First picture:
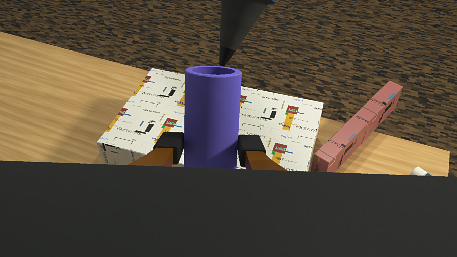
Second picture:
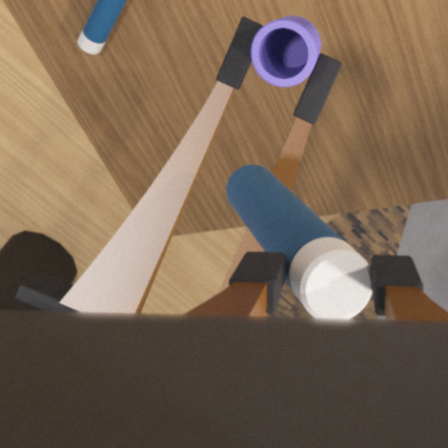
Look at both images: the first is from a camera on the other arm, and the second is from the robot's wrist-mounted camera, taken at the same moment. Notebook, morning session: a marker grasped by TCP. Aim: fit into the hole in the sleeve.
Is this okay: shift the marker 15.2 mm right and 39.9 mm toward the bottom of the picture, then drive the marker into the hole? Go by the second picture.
Not yet. That move goes the wrong way. Swing the marker's tail end 18° left, pivoting on its leading end. Move the marker 15.2 mm right and 39.9 mm toward the top of the picture. Then push it straight in.
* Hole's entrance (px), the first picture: (213, 70)
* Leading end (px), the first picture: (221, 65)
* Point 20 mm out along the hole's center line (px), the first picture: (215, 17)
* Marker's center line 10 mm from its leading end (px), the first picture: (233, 31)
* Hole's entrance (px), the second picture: (283, 53)
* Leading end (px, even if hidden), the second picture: (239, 175)
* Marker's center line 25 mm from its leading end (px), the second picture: (254, 192)
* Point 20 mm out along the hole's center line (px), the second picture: (278, 58)
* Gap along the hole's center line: 9.2 mm
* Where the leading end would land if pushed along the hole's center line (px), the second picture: (242, 169)
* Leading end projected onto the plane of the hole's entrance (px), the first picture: (220, 97)

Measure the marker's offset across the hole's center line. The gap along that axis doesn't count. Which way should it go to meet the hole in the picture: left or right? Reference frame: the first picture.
Left

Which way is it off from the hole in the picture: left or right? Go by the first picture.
Right

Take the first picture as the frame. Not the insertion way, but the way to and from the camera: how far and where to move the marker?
42.6 mm farther from the camera

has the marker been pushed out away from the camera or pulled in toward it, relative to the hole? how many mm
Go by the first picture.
pulled in toward the camera, 42.6 mm
